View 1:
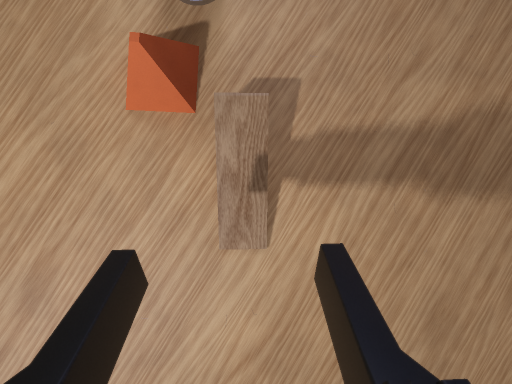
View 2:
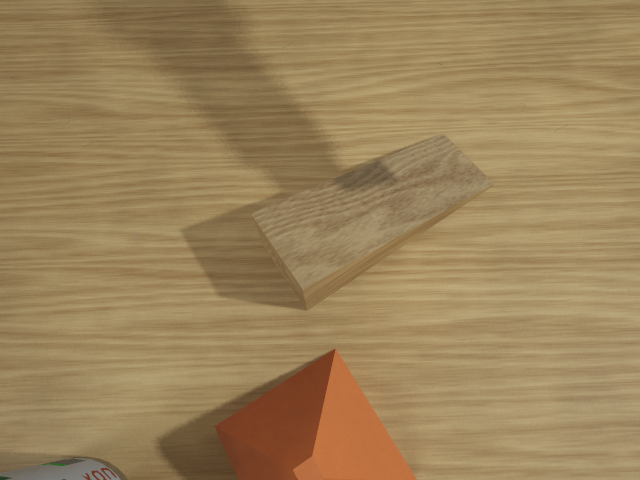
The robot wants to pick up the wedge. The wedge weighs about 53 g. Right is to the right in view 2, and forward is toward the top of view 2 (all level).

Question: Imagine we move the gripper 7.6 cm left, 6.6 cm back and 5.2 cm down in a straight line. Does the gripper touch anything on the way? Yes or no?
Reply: No
